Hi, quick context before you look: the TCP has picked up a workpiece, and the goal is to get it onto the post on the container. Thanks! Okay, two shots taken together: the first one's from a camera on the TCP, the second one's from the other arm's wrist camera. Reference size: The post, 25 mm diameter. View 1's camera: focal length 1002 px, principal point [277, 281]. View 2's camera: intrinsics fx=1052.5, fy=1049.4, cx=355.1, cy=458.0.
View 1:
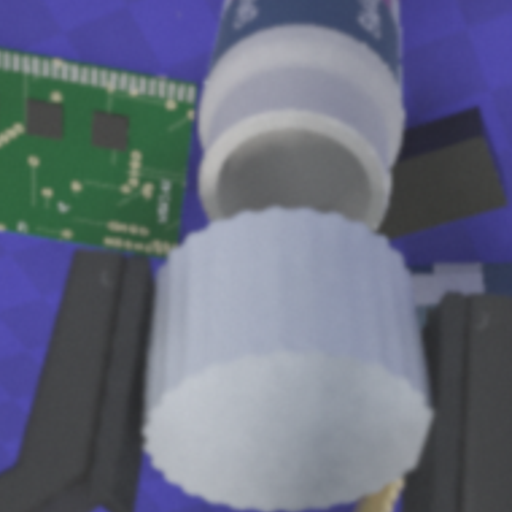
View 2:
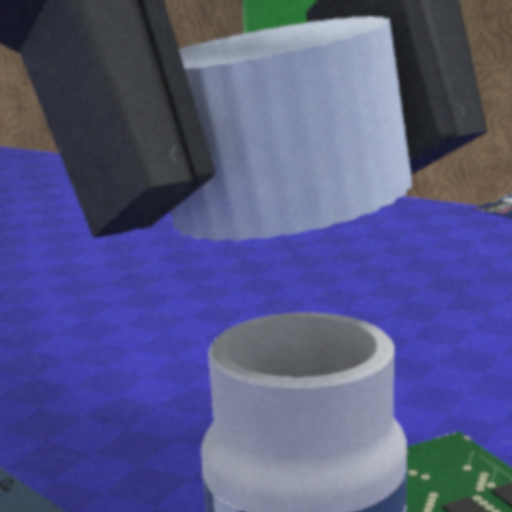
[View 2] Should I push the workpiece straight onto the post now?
No. Tilt the workpiece's tail end 9° to the right, pivoting on its leading end. Shift the workpiece 0.6 mm to the right and 0.9 mm nearer to the camera. Then slide it straight on.
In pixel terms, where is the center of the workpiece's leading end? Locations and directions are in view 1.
[282, 300]
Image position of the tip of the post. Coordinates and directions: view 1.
[293, 194]
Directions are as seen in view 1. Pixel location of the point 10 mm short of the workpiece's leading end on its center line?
[285, 369]
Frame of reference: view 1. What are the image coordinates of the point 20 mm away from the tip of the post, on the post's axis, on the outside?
[282, 297]
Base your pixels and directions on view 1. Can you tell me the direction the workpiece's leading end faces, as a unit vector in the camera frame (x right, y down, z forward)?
[-0.04, -0.75, 0.66]
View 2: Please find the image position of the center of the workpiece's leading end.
[292, 201]
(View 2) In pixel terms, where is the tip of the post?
[301, 345]
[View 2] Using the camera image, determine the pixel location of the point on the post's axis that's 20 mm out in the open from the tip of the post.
[297, 198]
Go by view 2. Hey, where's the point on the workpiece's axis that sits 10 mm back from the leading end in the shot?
[277, 121]
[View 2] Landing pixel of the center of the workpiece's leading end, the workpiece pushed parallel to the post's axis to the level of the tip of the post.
[297, 342]
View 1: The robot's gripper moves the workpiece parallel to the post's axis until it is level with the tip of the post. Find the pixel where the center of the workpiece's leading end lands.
[292, 201]
